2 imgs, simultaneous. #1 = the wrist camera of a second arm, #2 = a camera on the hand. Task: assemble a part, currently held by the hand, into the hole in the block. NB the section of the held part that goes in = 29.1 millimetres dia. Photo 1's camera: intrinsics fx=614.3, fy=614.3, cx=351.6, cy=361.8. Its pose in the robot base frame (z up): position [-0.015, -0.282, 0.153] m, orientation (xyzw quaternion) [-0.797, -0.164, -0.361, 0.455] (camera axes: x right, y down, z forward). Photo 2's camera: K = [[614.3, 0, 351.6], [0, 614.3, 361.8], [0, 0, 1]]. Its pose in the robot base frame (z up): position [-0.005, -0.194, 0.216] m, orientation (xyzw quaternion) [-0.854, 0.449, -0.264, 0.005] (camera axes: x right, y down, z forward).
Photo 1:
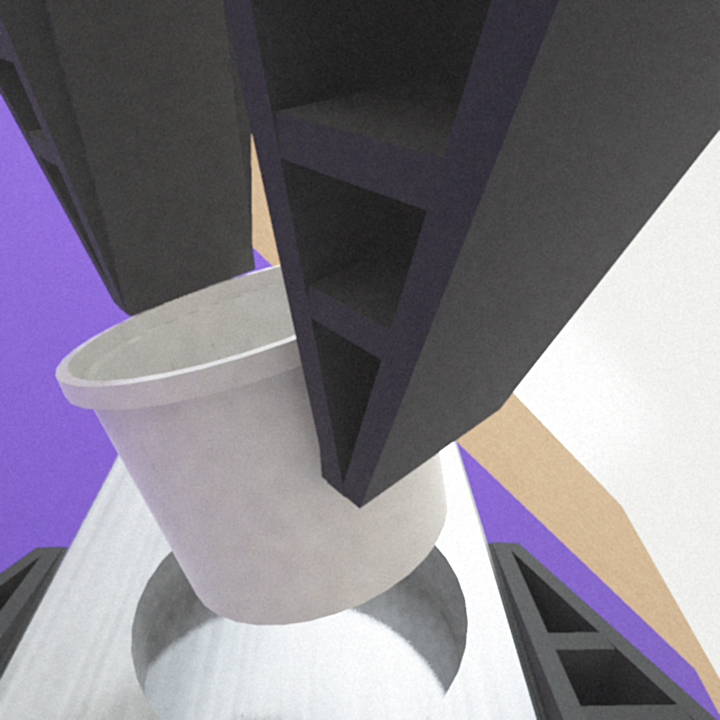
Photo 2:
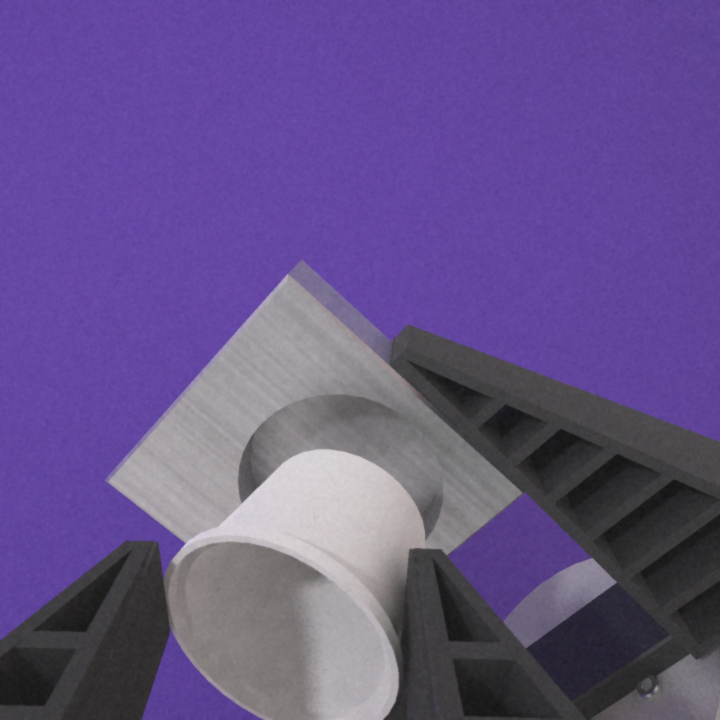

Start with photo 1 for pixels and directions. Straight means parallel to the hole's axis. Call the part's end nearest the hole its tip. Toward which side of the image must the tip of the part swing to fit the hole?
Left
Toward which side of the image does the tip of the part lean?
Right
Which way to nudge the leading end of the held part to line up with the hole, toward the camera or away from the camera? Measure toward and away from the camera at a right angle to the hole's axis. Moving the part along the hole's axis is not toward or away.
Away
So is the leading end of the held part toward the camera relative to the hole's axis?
Yes
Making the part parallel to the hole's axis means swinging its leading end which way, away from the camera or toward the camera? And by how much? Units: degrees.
Away, 9°
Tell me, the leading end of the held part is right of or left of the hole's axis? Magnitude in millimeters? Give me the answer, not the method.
Right, 2.1 mm
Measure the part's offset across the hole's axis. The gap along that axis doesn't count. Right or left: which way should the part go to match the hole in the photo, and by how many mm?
Left, 2.1 mm
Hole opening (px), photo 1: [302, 600]
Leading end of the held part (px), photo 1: [318, 524]
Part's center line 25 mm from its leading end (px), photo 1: [247, 315]
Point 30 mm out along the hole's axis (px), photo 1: [294, 385]
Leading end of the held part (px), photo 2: [343, 522]
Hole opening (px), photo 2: [339, 490]
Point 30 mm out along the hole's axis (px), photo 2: [319, 596]
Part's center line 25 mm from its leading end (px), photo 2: [277, 635]
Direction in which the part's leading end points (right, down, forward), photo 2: [0.35, -0.40, 0.84]
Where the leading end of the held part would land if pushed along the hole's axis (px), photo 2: [349, 485]
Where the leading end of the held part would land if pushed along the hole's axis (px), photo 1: [320, 604]
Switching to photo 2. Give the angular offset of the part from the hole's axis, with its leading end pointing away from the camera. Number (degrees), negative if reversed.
-9
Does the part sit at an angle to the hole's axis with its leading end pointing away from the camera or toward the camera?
Toward
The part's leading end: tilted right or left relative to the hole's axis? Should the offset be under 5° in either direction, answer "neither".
Right
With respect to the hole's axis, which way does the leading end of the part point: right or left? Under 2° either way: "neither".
Right
